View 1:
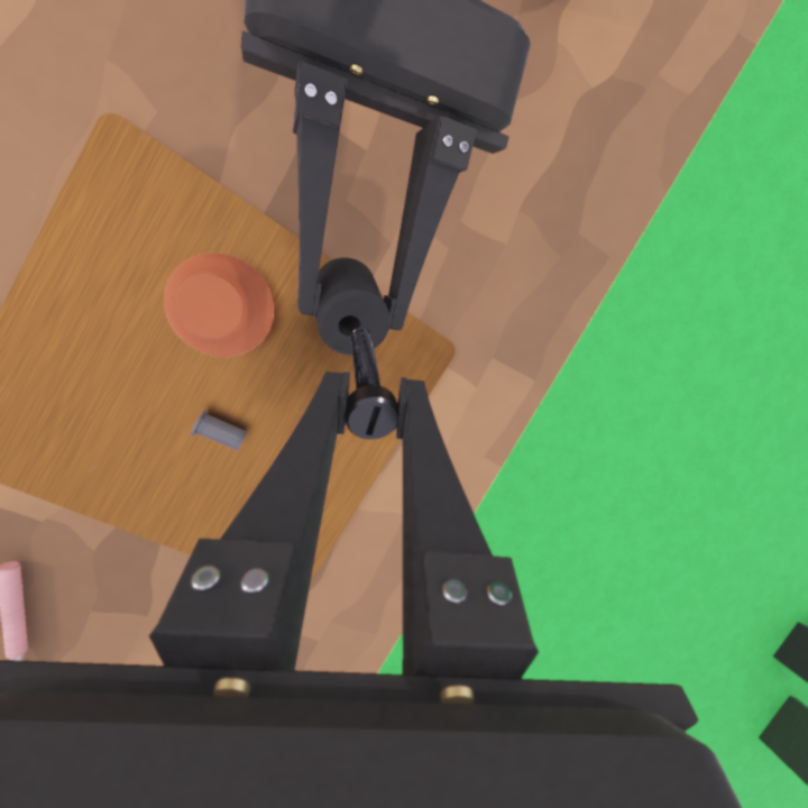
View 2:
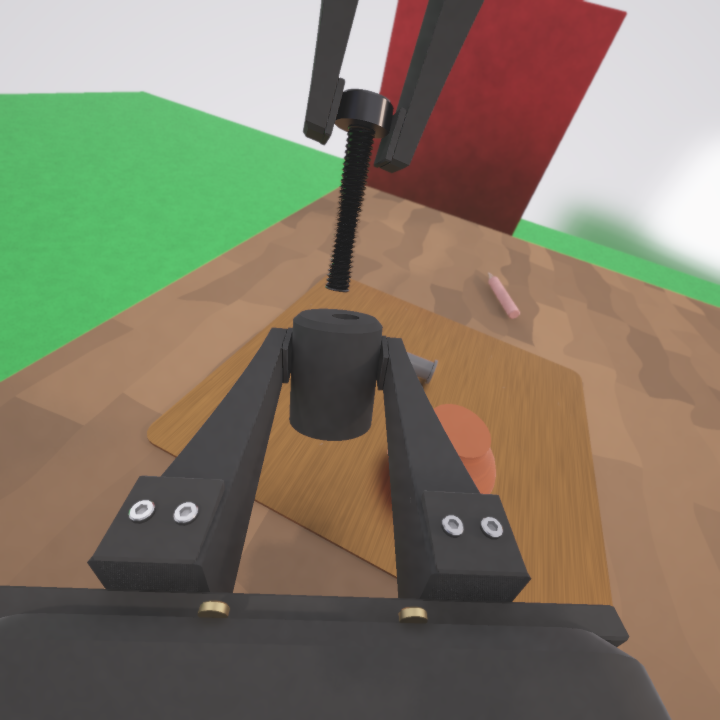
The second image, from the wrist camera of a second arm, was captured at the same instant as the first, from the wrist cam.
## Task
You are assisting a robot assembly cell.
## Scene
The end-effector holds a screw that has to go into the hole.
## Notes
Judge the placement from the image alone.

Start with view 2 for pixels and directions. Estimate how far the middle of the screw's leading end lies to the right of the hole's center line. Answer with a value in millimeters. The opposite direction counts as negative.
-4.3
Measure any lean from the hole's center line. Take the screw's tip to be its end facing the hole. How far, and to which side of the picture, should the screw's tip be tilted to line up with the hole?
5° to the right
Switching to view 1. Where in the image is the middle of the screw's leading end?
(361, 336)
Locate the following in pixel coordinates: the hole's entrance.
(349, 326)
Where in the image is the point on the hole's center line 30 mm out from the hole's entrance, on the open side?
(357, 358)
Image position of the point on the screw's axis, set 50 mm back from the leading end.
(370, 398)
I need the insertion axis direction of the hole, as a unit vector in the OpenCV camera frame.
[-0.22, -0.62, 0.75]
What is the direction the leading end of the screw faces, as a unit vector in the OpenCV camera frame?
[-0.15, -0.60, 0.79]
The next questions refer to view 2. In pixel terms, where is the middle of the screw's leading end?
(337, 289)
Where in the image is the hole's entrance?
(345, 316)
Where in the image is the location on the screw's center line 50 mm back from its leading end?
(359, 145)
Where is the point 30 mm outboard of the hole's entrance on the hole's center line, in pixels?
(352, 238)
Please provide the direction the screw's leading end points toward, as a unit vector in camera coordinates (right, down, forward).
[-0.17, 0.93, 0.32]
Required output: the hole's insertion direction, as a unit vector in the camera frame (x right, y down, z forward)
[-0.10, 0.95, 0.30]
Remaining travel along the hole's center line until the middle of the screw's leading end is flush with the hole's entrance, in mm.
10.4 mm
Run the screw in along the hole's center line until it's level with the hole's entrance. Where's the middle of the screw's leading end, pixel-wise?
(335, 316)
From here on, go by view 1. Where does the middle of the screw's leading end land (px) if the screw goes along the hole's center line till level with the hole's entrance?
(358, 326)
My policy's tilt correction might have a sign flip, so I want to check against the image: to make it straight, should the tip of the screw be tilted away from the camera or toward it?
The tip should be tilted toward the camera.
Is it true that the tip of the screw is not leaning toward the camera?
Yes
